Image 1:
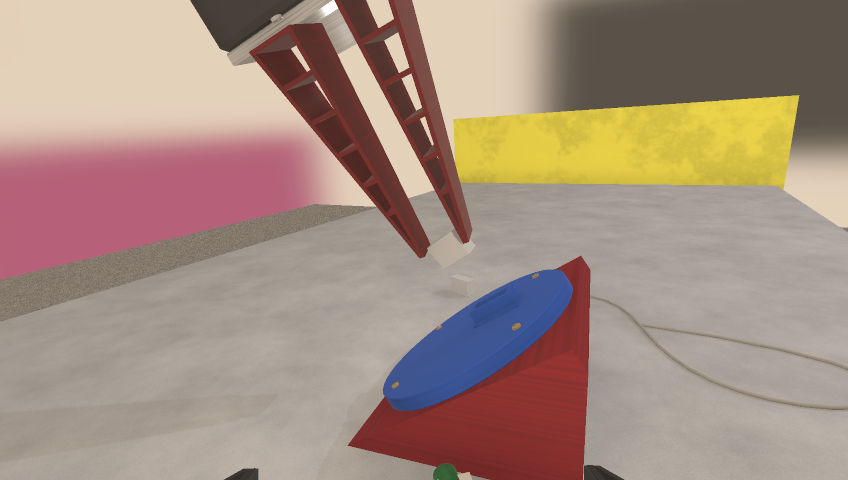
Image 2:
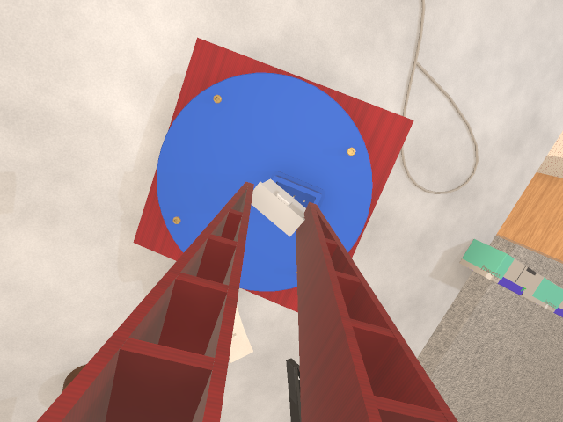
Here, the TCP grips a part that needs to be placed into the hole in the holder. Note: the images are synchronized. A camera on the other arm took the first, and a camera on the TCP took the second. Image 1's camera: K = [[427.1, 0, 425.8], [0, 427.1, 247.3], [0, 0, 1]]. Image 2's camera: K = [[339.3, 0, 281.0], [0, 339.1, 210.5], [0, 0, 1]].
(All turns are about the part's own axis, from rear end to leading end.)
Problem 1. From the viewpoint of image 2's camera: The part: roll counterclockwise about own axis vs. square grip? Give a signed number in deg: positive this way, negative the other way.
-18

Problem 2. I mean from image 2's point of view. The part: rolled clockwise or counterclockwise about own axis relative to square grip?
clockwise

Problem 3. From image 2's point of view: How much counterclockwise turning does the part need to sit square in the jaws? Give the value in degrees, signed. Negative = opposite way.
18

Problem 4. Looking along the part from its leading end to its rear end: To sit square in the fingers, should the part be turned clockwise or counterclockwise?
clockwise
